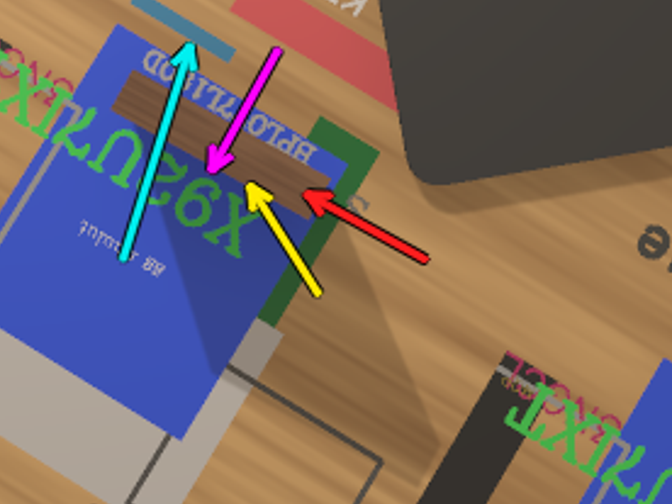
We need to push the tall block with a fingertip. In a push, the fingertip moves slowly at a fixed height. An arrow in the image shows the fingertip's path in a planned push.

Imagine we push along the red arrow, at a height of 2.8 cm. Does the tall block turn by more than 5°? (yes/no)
no
